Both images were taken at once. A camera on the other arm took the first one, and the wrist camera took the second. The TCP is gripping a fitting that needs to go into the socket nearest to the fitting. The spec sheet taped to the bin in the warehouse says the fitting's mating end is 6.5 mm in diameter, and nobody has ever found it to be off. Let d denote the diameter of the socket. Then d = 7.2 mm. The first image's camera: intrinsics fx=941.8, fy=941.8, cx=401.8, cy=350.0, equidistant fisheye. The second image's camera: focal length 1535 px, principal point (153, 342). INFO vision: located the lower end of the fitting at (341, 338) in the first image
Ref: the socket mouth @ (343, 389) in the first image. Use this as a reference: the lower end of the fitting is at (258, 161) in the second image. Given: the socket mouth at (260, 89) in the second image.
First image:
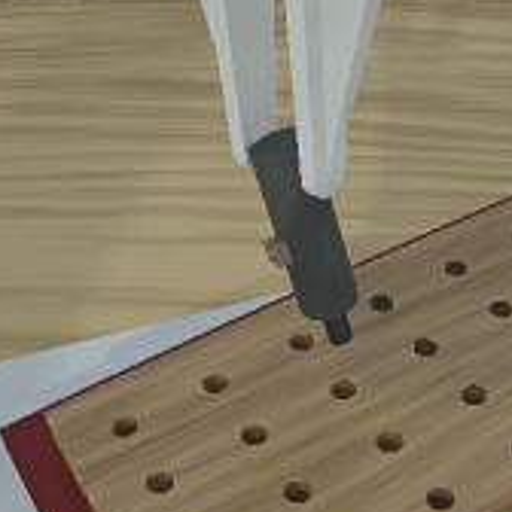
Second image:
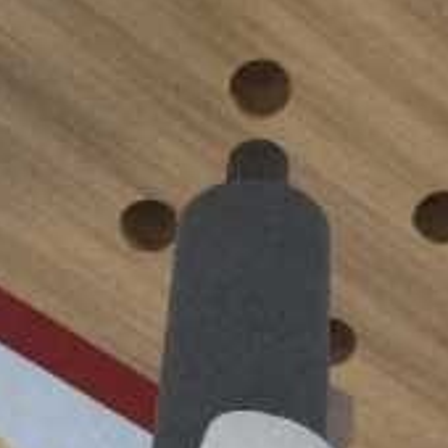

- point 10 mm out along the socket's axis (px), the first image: (342, 364)
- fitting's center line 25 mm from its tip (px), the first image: (315, 256)
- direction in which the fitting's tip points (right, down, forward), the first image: [0.21, 0.79, 0.58]
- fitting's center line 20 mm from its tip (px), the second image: (249, 297)
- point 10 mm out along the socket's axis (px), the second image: (265, 123)
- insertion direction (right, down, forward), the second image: [0.00, -0.52, 0.86]
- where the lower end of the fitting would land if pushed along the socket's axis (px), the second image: (249, 95)
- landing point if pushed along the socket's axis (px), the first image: (342, 385)
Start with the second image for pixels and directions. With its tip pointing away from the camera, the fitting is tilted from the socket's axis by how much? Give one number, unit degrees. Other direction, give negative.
-15
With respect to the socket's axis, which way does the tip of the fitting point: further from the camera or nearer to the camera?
nearer
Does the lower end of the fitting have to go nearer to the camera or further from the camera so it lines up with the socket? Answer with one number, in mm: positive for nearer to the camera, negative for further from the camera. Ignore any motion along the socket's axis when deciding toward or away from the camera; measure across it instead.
0.5
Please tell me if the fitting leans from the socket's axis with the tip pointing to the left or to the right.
right
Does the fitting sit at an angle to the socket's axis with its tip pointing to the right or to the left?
right
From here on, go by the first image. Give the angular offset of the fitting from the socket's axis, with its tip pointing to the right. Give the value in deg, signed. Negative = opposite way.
13
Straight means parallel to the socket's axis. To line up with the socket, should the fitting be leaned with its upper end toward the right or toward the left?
Its upper end should be leaned toward the right.
